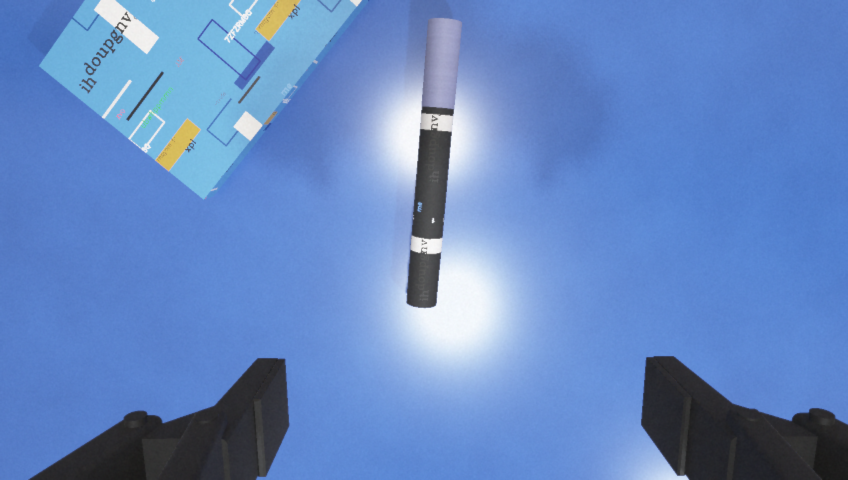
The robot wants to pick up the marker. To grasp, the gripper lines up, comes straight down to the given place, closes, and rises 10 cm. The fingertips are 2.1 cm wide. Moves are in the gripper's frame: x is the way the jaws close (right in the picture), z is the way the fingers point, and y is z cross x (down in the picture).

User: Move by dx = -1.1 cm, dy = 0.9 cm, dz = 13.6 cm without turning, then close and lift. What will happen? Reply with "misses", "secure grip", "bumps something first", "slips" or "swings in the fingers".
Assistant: secure grip
